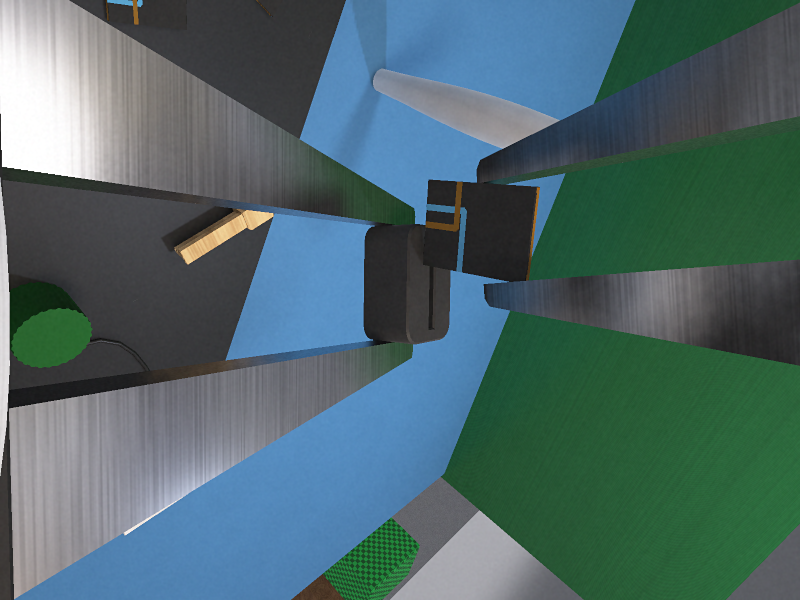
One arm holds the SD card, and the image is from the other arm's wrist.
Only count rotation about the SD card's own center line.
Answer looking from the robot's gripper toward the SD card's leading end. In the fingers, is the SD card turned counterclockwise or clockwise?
Counterclockwise
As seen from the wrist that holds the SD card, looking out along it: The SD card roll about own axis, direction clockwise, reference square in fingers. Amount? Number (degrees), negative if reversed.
-7.7
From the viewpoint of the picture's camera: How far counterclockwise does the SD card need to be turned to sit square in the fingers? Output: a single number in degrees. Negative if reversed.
-7.7
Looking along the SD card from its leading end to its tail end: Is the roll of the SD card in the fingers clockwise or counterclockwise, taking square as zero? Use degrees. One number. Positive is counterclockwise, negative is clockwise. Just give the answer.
-7.7
